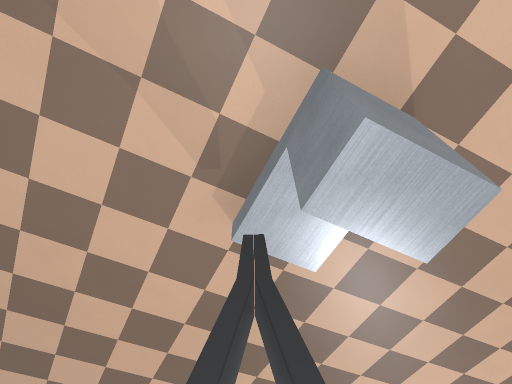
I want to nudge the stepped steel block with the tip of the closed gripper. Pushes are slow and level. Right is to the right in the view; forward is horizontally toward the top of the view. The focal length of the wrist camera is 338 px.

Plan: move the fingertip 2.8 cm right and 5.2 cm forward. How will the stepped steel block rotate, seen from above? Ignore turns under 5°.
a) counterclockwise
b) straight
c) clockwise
c

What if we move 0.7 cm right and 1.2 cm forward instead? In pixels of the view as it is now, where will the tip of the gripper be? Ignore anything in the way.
(271, 230)

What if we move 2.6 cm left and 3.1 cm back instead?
(199, 303)
